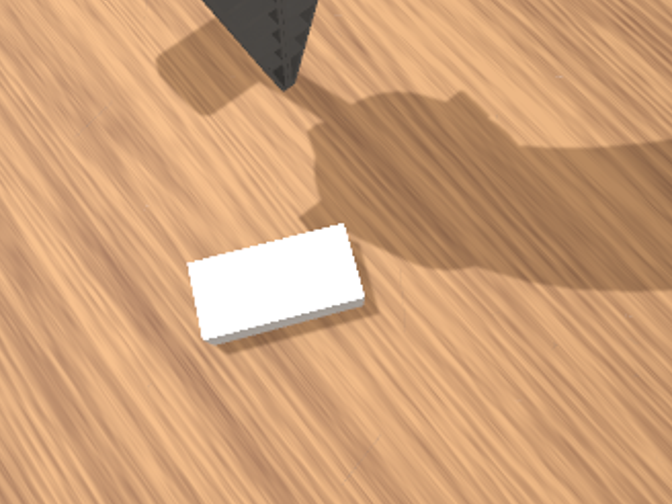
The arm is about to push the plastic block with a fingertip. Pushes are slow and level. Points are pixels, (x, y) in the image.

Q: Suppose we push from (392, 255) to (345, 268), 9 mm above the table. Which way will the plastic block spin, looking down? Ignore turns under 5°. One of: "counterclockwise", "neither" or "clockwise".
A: neither
